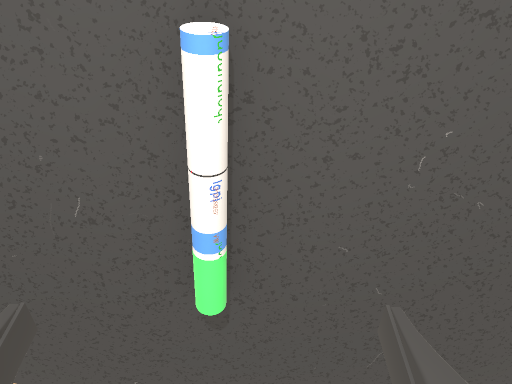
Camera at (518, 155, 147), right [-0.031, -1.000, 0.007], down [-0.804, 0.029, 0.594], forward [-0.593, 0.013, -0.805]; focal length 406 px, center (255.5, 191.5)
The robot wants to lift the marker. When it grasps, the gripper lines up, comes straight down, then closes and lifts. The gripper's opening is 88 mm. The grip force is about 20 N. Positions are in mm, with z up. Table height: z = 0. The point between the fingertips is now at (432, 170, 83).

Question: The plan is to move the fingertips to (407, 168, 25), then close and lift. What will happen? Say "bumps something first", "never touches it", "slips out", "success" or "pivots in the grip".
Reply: never touches it
